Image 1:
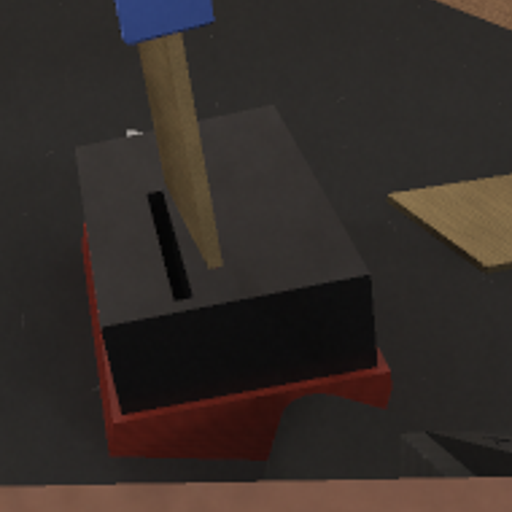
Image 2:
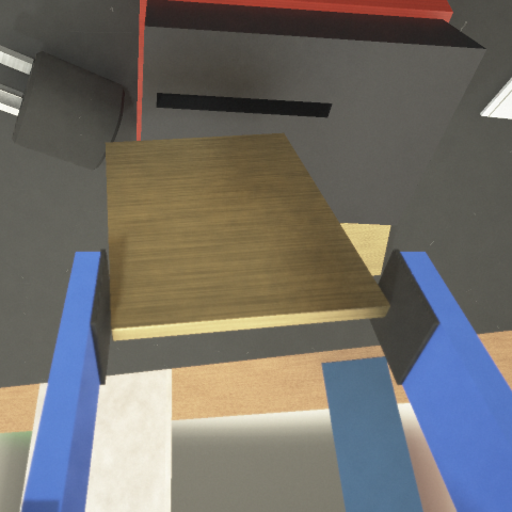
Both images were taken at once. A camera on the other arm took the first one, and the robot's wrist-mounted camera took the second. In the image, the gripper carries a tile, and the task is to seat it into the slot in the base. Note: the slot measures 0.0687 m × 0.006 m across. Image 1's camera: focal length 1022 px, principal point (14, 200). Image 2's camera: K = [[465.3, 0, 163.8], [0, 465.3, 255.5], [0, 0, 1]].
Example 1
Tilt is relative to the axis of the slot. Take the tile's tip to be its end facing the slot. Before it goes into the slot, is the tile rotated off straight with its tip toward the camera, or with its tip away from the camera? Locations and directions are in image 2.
It's rotated with its tip toward the camera.

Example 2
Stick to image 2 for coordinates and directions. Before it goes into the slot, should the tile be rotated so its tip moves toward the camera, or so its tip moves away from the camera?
It should be rotated so its tip moves away from the camera.

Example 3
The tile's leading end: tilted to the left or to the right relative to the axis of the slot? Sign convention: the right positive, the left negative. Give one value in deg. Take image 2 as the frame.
-6

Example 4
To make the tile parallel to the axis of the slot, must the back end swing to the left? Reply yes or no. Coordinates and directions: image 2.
yes

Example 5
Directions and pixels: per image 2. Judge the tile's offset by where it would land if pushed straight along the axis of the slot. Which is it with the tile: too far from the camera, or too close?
Too far from the camera, 1.1 mm.

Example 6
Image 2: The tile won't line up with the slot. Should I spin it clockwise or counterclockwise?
Spin it 4° clockwise.

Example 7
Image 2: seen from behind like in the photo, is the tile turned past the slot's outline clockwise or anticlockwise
anticlockwise

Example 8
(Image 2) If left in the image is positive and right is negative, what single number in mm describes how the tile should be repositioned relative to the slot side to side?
-20.5 mm

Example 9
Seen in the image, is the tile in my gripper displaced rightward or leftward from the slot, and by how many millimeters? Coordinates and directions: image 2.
Leftward, 20.5 mm

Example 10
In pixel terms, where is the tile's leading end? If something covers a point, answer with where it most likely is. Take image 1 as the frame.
(191, 220)

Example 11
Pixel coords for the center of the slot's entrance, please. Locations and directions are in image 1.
(167, 241)

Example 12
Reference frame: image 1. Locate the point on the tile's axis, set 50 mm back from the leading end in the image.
(162, 69)

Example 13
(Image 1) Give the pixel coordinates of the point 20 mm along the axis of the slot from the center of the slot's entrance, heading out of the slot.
(158, 190)

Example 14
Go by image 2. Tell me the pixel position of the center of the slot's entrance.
(244, 105)

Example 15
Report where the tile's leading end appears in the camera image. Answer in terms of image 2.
(195, 142)

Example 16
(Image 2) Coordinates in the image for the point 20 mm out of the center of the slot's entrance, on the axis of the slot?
(251, 129)

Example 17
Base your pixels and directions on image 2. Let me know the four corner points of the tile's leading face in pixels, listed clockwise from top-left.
(105, 142), (283, 132), (281, 142), (106, 152)

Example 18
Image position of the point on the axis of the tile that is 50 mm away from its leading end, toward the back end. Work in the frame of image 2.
(222, 226)

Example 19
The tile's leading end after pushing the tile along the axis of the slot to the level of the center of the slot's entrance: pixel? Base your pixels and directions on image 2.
(193, 120)

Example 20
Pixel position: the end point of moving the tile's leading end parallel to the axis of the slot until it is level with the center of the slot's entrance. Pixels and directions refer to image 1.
(199, 267)

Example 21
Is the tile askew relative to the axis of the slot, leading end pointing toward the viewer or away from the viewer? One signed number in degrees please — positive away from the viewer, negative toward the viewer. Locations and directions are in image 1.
-6

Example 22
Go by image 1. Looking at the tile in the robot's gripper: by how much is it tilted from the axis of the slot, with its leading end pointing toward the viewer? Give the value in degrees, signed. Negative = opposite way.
6
